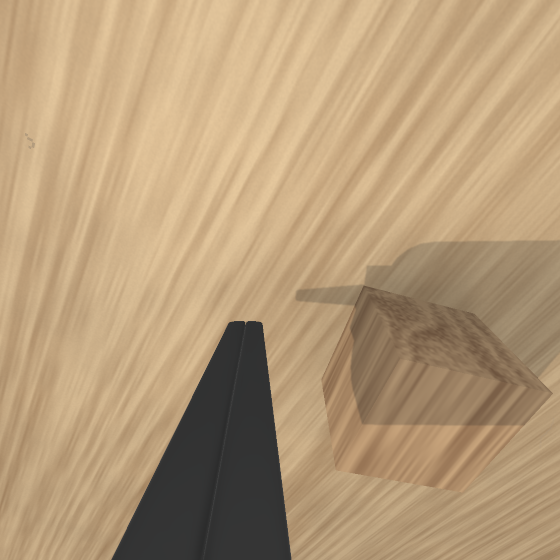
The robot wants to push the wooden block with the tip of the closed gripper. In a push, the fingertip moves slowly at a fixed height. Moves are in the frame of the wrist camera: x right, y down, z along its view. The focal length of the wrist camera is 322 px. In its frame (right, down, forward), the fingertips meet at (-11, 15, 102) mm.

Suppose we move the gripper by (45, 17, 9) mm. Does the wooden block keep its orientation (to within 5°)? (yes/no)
yes
